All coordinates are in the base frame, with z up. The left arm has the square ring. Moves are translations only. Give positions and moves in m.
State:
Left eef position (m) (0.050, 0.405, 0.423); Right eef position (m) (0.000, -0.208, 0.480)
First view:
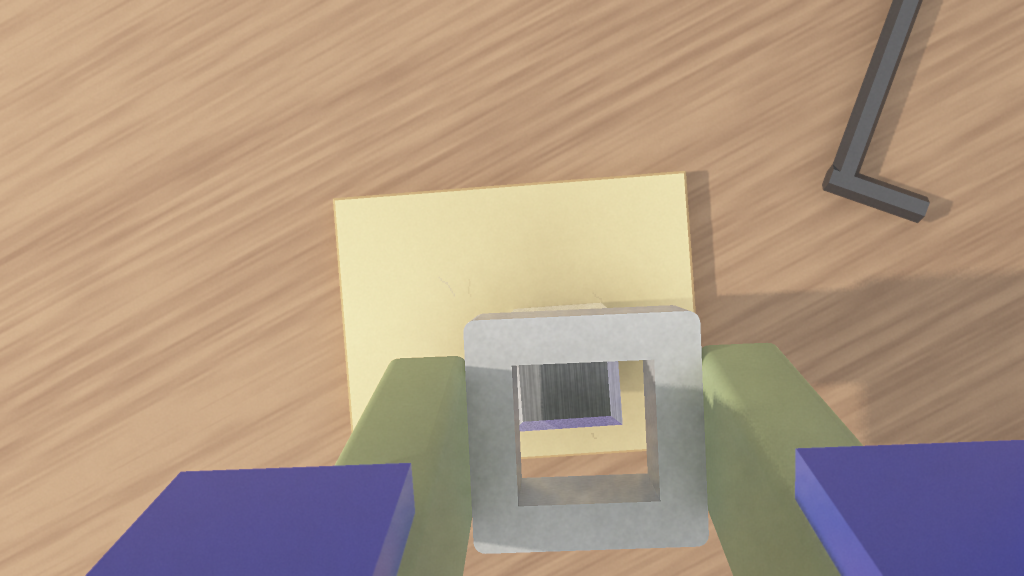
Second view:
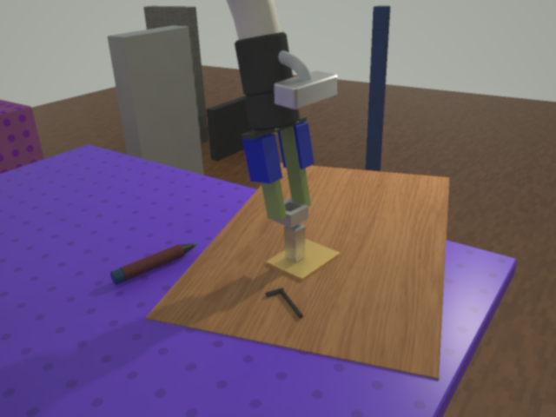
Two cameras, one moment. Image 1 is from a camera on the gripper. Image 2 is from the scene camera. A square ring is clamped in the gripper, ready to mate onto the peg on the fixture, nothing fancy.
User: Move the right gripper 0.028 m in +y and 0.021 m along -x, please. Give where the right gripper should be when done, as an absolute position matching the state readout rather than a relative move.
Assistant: (-0.021, -0.180, 0.480)
